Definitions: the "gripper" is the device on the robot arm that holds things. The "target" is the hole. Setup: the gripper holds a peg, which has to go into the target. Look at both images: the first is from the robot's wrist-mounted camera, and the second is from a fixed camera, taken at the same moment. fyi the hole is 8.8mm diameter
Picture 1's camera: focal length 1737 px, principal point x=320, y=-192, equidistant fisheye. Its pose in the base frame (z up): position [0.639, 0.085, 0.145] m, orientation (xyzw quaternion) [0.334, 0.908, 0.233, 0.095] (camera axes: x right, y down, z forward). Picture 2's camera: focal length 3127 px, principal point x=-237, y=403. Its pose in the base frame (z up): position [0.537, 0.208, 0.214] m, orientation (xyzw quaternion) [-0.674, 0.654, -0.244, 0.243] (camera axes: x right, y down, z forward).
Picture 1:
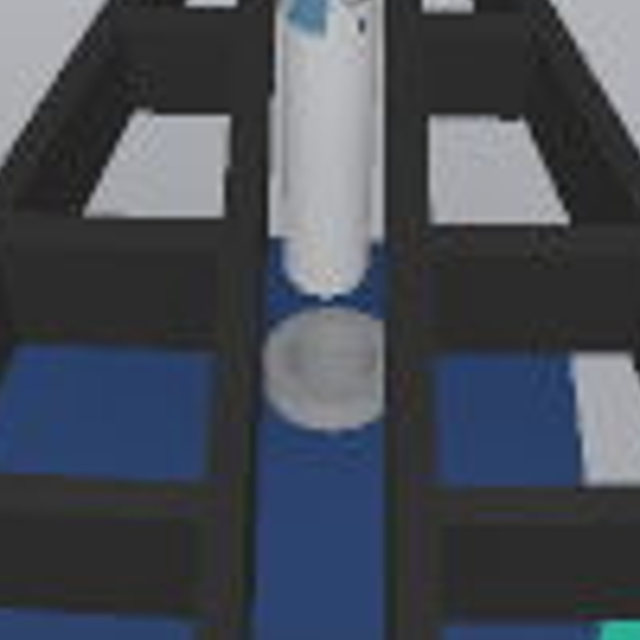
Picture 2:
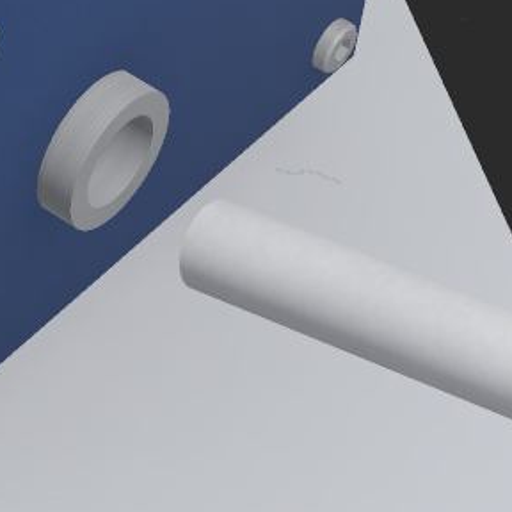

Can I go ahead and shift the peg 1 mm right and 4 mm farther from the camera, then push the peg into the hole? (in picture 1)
Not yet. That move goes the wrong way. Swing the peg's rear end 14° farther from the camera, pivoting on its tip. Move the peg 1 mm right and 4 mm closer to the camera. Then slide it straight in.
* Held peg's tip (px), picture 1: x=325, y=261
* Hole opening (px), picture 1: x=332, y=355
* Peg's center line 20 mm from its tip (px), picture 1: x=328, y=140
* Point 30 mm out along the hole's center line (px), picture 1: x=335, y=120
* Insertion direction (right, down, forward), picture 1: [0.00, 0.87, 0.49]
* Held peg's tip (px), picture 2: x=208, y=244
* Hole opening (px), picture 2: x=120, y=161
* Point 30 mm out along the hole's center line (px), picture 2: x=417, y=345
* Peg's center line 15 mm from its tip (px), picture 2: x=358, y=303
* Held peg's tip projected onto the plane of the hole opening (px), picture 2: x=121, y=189
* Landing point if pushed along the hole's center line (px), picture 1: x=325, y=327
